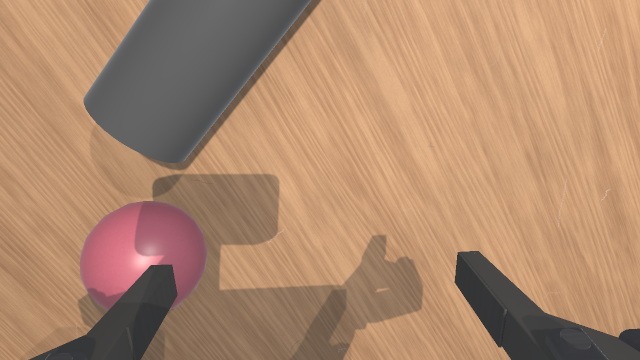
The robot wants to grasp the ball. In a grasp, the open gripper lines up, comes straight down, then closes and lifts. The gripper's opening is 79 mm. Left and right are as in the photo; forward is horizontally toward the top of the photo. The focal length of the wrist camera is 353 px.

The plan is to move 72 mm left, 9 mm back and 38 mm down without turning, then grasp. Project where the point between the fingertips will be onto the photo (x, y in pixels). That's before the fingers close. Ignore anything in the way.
[128, 243]

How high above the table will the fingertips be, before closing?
27 mm

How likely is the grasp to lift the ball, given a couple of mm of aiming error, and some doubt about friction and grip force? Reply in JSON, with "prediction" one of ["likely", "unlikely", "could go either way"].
{"prediction": "likely"}

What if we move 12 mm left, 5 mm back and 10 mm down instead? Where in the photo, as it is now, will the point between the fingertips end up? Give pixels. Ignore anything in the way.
[277, 268]

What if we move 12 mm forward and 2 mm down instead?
[316, 229]

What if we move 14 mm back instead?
[316, 314]
